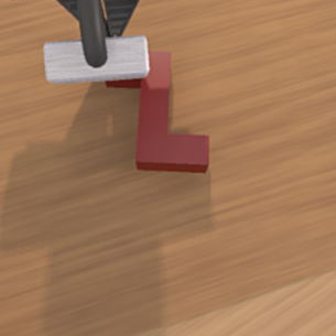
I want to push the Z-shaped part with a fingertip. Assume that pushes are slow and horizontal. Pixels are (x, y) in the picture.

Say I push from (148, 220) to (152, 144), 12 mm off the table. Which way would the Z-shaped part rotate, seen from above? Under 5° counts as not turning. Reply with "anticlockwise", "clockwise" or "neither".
neither
